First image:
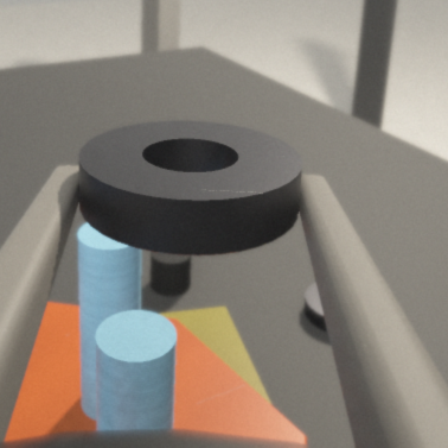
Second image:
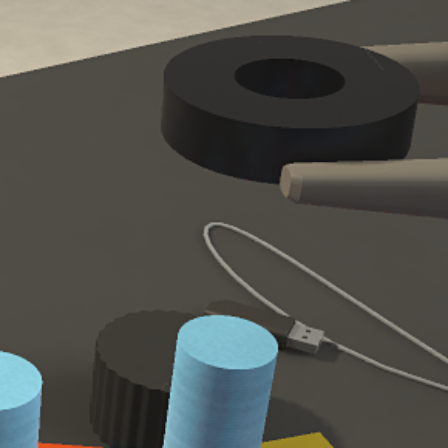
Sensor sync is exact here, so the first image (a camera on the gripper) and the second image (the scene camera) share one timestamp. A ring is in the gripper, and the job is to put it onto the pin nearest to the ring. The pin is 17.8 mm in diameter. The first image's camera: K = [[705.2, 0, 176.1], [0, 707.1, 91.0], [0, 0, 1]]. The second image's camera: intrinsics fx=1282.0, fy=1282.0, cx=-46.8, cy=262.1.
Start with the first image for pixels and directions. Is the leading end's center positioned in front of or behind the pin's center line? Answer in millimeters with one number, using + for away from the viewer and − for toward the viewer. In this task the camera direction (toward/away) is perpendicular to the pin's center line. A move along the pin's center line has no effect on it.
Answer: -7.9
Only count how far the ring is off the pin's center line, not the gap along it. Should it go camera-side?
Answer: No.
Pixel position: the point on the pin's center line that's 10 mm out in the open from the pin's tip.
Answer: (136, 295)
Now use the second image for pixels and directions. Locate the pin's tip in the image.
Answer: (227, 341)
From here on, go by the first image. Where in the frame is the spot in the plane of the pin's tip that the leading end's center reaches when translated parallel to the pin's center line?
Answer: (183, 359)
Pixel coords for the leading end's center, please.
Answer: (188, 203)
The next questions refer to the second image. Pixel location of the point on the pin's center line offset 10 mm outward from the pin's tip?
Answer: (235, 293)
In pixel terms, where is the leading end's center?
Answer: (283, 132)
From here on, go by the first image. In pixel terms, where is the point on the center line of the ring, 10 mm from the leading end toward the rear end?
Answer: (190, 154)
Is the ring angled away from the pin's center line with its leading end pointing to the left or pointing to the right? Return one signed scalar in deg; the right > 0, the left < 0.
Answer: 0
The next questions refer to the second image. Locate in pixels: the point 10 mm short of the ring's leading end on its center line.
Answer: (289, 78)
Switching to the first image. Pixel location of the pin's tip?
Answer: (136, 334)
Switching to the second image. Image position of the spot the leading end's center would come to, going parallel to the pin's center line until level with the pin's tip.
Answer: (253, 310)
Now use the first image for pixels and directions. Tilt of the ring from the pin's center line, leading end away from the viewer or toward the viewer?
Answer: Toward
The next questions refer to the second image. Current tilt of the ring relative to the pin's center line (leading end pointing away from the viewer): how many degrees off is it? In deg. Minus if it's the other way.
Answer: 1
